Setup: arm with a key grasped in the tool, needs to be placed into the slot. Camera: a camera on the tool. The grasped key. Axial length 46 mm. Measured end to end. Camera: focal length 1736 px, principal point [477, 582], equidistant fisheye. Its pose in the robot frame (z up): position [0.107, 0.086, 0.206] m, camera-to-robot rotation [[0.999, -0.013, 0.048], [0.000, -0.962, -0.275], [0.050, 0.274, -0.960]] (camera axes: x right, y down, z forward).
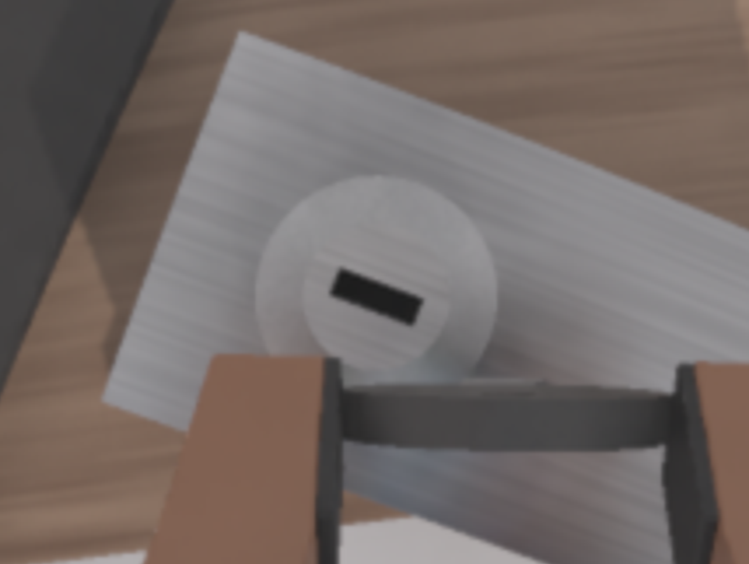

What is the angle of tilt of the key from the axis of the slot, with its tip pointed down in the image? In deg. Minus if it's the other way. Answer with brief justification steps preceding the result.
Tip at [508, 392]
30 mm back along its center line: [507, 411]
If it were straight, that would be at [548, 426]
The difference has a component of 15.8 px up in the image
At about 13.07 px/mm, that's 15.8 / 13.07 = 1.2 mm
Its back end leans asin(1.2 / 30) = 2° that way, so its tip points down in the image
Answer: 2

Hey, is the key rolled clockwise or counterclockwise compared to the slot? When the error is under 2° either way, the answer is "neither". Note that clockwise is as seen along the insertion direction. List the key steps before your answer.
Across its tip, its midline runs from [495, 392] to [522, 393]
Matched to the slot, that would run from [496, 387] to [521, 397]
So it's rolled about 20° counterclockwise
Answer: counterclockwise

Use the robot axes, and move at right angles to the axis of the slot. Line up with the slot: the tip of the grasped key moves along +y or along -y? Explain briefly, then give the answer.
Move right ≈ -12.0 mm, along [1.00, -0.01, -0.03]
Move down in the image ≈ -8.7 mm, along [0.00, -1.00, 0.08]
y: -12.0 × -0.01 + -8.7 × -1.0 = 8.8 mm
Answer: +y

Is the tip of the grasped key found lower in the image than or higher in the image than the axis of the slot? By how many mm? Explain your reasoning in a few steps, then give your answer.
Tip at [508, 392], slot at [376, 296]
Gap along the axis ≈ 9.8 mm
Pushed straight in, it lands at [498, 384]
Its miss has a component of 88.3 px down in the image
Scale that way ≈ 10.14 px/mm
Offset = 88.3 / 10.14 = 8.7 mm
Answer: lower, 8.7 mm

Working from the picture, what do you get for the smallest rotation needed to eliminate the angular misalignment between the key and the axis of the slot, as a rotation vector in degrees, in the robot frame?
[2, 6, -1]

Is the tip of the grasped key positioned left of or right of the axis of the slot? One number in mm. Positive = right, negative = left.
12.0

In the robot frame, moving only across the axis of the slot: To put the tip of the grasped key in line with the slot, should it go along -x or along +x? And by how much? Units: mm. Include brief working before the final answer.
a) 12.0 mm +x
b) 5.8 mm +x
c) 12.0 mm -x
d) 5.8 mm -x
Move right ≈ -12.0 mm, along [1.00, -0.01, -0.03]
Move down in the image ≈ -8.7 mm, along [0.00, -1.00, 0.08]
x: -12.0 × 1.0 + -8.7 × 0.0 = -12.0 mm
Answer: c

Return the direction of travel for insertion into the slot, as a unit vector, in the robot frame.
[-0.03, -0.08, -1.00]

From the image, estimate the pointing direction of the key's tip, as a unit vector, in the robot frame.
[0.07, -0.12, -0.99]

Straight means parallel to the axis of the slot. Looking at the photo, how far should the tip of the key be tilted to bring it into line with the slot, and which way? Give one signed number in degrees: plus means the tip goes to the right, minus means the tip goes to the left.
-6°
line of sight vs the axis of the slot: 2°
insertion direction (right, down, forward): [-0.08, -0.19, 0.98]
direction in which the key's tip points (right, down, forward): [0.02, -0.15, 0.99]
